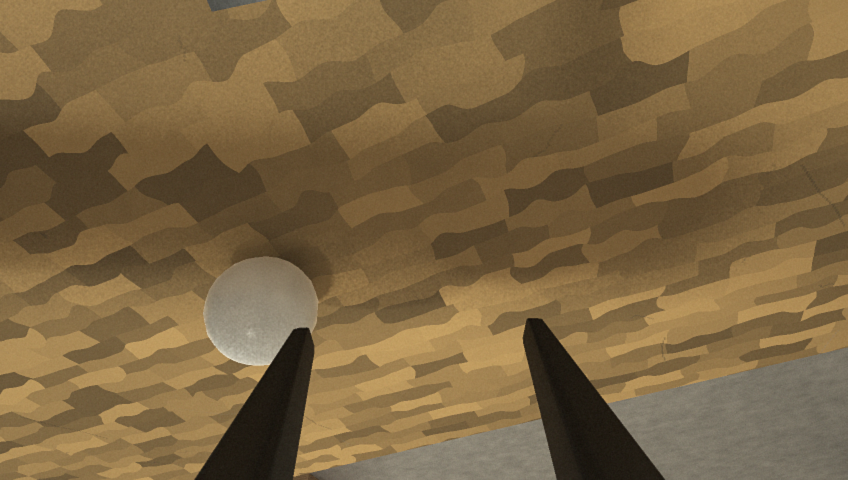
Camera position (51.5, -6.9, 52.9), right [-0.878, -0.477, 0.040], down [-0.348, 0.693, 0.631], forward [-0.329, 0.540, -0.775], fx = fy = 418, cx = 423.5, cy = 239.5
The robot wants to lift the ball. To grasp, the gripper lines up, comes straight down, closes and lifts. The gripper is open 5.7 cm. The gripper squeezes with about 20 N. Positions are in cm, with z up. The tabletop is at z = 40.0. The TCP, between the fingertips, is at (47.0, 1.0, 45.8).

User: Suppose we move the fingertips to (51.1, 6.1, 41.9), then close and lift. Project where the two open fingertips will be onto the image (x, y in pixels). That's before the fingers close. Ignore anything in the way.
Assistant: (178, 300) and (332, 294)

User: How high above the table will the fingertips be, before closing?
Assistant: 1.9 cm

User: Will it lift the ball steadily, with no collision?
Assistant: Yes
